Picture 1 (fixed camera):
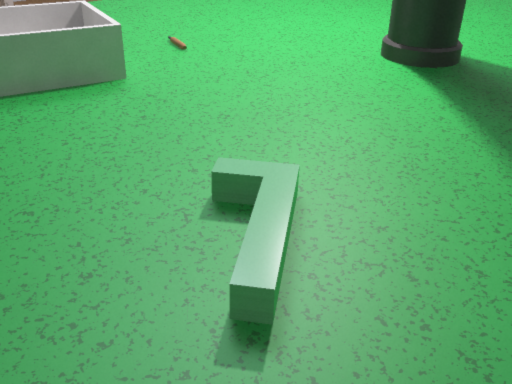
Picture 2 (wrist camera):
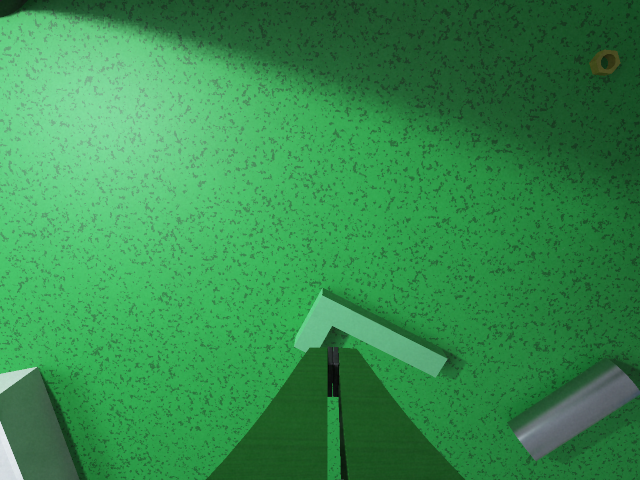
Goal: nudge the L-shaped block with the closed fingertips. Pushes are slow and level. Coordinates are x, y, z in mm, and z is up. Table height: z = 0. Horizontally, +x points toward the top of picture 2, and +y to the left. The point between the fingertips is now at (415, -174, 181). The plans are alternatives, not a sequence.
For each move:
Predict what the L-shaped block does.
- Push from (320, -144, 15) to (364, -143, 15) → It slides, and turns clockwise by about 20° (seen from above).
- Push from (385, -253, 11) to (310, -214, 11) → It slides, and turns clockwise by about 45° (seen from above).
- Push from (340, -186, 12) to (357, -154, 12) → It slides, and turns clockwise by about 10° (seen from above).
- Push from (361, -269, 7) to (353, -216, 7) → It slides, and turns clockwise by about 15° (seen from above).
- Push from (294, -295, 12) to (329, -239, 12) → It slides along with almost no turn.
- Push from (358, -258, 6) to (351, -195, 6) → It slides, and turns clockwise by about 20° (seen from above).
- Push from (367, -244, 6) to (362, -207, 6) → It slides along with almost no turn.
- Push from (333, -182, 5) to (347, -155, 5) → It slides, and turns clockwise by about 15° (seen from above).
